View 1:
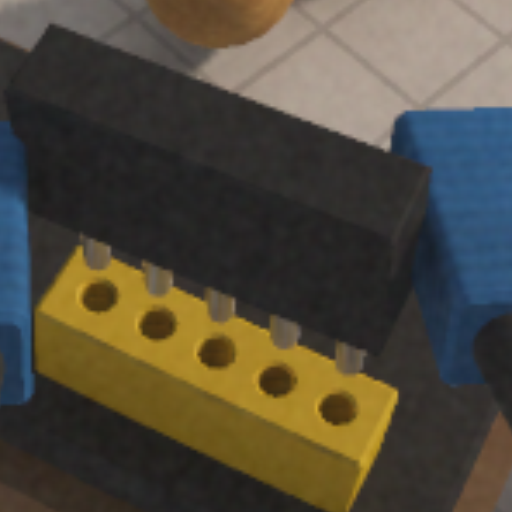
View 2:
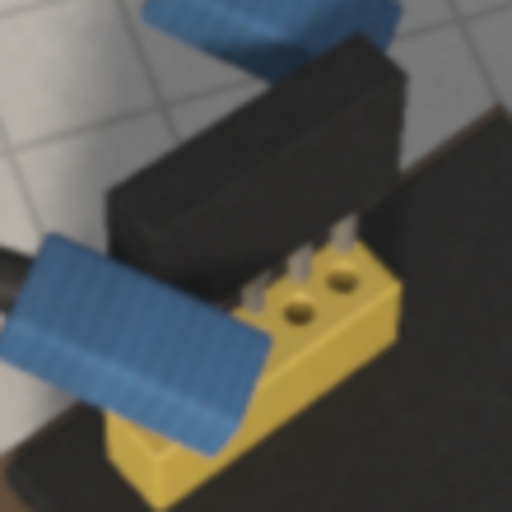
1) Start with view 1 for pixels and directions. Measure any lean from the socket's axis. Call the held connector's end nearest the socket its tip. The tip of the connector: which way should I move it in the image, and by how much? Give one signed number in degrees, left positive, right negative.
5.1°
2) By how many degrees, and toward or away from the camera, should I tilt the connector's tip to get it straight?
2.2 degrees, toward the camera.
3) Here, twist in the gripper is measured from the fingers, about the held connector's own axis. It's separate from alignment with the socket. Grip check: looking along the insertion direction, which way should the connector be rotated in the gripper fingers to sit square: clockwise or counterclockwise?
Counterclockwise
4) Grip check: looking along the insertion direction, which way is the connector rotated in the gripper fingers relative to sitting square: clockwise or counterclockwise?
Clockwise
